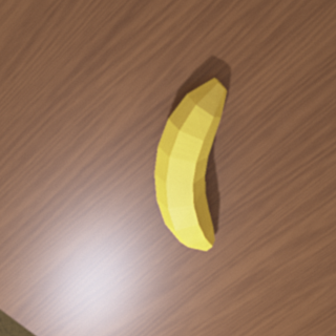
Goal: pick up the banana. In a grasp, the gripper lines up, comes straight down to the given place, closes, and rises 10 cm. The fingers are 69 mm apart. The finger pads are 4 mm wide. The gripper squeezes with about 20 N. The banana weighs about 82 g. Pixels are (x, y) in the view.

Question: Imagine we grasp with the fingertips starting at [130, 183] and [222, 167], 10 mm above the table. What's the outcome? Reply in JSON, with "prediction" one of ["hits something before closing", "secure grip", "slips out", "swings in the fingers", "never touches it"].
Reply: {"prediction": "secure grip"}
